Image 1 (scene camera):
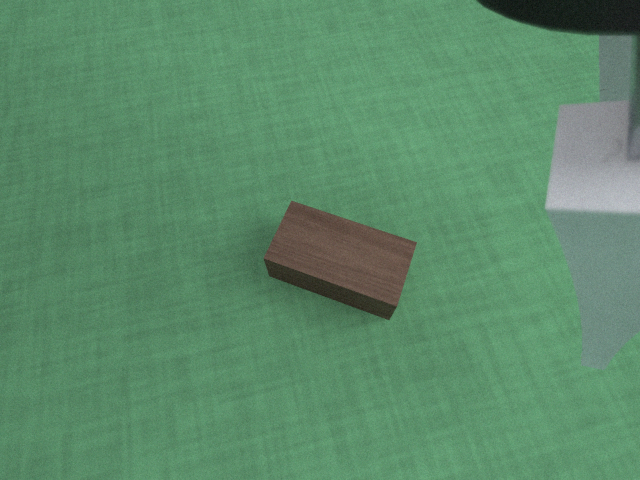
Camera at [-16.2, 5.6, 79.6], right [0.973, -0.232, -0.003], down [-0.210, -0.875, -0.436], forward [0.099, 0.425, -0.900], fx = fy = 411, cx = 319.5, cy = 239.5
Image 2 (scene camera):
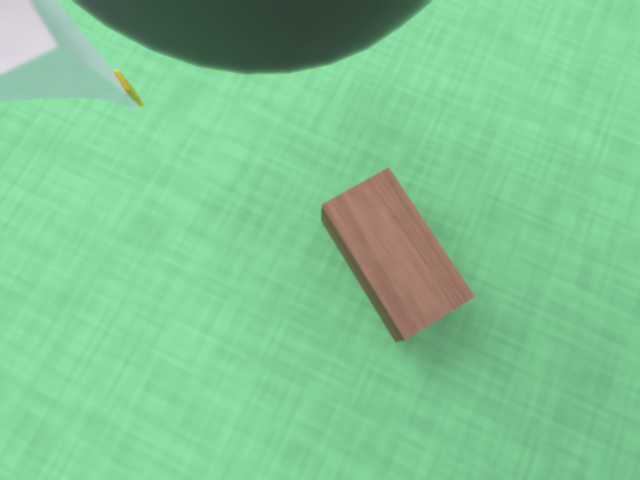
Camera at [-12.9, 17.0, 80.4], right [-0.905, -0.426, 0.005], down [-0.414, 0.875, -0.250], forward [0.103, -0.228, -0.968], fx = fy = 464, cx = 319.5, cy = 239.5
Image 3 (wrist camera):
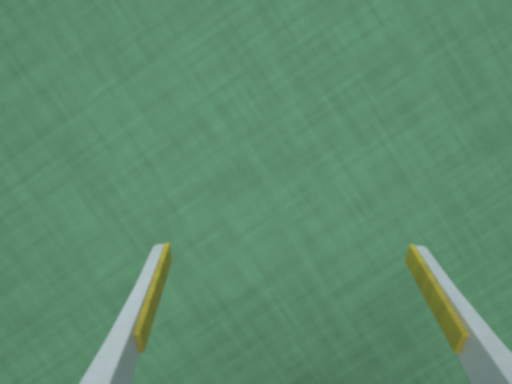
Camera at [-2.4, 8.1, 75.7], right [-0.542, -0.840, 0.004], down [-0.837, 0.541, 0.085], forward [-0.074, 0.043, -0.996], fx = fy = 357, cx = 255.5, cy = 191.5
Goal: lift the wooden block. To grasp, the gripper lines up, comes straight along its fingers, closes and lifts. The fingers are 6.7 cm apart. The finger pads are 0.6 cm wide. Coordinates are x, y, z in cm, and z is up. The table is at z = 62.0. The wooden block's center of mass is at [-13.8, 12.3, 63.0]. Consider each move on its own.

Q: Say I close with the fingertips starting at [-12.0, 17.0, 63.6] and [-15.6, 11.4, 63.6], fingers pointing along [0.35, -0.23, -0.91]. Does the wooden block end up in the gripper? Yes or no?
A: Yes

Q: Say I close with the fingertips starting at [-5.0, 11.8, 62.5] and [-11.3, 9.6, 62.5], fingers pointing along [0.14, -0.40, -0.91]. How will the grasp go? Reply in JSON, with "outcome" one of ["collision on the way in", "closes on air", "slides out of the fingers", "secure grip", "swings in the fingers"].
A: {"outcome": "collision on the way in"}

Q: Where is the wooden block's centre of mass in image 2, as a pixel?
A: [392, 255]

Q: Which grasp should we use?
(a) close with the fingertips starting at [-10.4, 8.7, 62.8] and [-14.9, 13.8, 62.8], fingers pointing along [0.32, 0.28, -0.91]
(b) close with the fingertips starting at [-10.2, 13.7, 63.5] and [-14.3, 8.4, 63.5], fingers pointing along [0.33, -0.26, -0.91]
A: (b)

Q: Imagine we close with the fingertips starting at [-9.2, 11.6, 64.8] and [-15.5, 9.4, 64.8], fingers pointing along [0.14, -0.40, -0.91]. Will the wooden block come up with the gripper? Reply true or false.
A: false

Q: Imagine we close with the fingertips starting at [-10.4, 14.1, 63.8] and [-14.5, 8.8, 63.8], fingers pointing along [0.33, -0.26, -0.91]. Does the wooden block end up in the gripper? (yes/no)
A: yes
